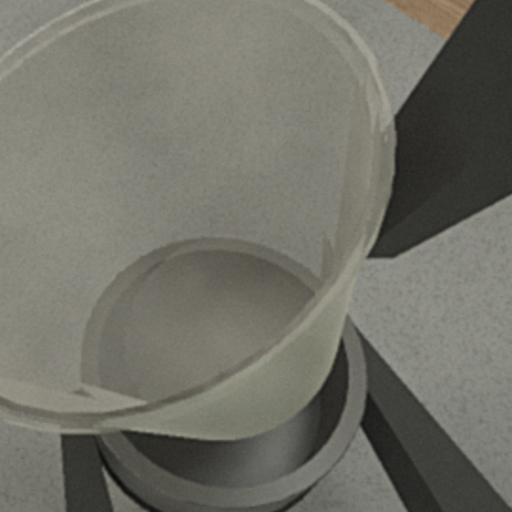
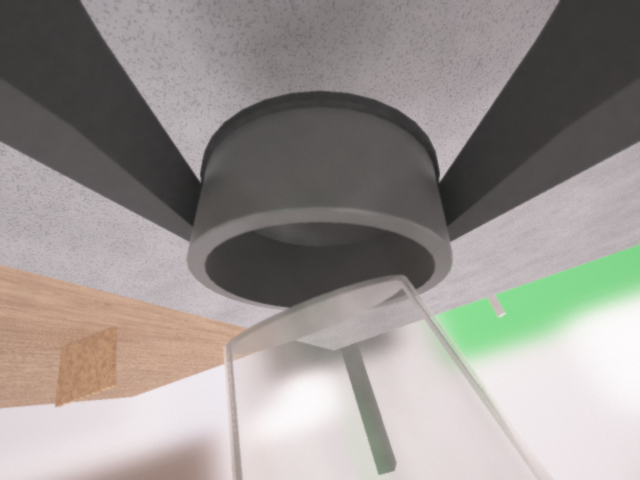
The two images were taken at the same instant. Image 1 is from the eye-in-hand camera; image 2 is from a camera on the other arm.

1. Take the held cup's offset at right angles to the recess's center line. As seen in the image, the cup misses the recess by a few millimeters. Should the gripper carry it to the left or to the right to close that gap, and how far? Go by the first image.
To the right, 2 mm

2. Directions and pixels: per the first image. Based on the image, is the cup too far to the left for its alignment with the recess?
Yes

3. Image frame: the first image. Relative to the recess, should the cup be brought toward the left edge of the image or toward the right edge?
It should be brought toward the right edge.

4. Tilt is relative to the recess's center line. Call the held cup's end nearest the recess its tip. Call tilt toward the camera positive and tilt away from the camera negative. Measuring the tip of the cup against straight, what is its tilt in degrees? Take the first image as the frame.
-9°

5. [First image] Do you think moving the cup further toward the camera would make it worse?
No

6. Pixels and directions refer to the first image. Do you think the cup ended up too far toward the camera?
No

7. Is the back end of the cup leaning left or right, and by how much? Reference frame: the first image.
Left, 20°

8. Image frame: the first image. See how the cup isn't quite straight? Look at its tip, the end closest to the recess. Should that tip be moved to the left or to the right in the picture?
Left
